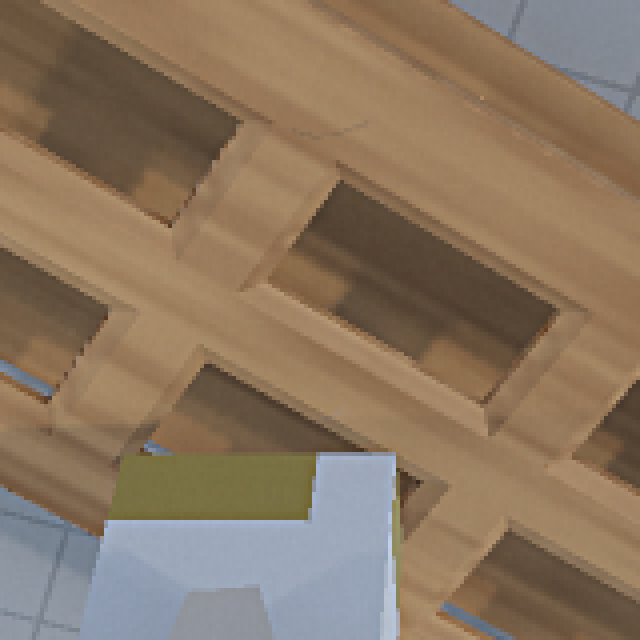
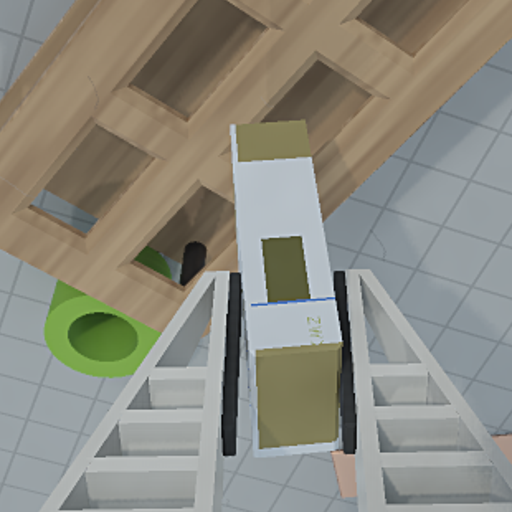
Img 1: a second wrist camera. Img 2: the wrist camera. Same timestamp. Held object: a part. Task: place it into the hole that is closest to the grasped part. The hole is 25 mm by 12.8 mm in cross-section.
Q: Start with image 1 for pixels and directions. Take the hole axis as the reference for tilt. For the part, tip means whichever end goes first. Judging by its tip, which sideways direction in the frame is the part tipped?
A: Right
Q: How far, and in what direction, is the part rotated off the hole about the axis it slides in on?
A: 37 degrees counterclockwise
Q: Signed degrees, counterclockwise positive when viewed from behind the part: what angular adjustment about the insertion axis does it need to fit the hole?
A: -37
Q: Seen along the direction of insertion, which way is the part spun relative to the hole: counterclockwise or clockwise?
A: It's spun counterclockwise.
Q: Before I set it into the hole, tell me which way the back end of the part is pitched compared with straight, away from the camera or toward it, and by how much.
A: Away from the camera by 7°
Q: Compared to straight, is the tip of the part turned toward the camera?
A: Yes
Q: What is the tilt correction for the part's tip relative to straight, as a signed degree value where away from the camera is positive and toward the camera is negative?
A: +7°
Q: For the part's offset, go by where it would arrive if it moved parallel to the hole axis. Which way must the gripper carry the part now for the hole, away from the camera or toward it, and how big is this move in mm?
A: Away from the camera, 5.5 mm.
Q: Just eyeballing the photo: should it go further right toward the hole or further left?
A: It should go further right.
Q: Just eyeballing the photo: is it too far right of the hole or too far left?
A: It's too far left.
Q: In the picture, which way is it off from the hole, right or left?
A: left
